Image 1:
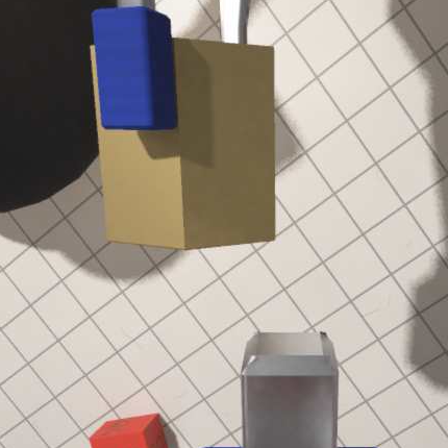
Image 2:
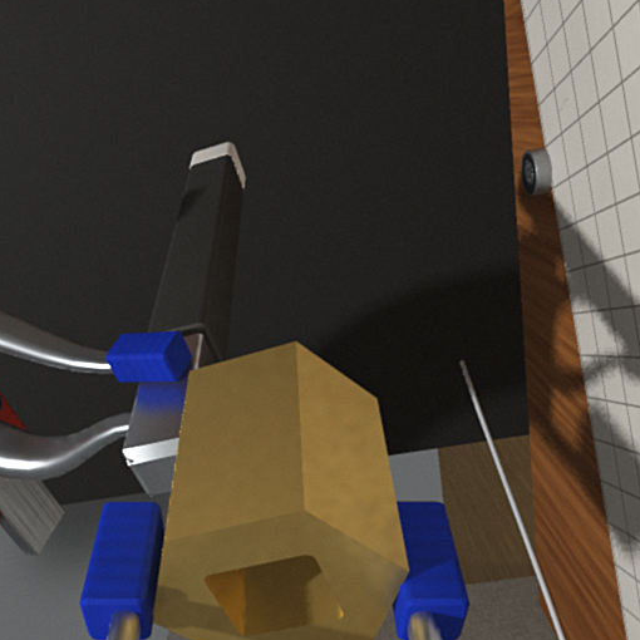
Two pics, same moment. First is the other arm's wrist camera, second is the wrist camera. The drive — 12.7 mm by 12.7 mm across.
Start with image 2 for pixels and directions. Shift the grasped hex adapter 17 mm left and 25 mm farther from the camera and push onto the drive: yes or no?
Yes. It's already straight, so go ahead.
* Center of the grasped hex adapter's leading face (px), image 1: (197, 233)
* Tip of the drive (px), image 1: (289, 343)
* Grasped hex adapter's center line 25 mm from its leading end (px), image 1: (191, 81)
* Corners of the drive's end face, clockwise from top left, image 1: (253, 330), (325, 330), (330, 357), (248, 357)
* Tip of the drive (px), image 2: (164, 475)
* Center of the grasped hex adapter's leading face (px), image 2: (274, 423)
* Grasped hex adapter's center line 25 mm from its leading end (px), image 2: (274, 566)
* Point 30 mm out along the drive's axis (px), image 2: (137, 627)
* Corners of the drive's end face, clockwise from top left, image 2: (126, 461), (180, 449), (201, 488), (149, 499)
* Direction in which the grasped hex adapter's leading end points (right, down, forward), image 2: [0.01, -0.60, 0.80]
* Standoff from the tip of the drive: 11 mm
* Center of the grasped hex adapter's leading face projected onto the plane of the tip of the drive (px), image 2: (274, 378)
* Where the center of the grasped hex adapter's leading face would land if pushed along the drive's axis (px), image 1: (200, 291)
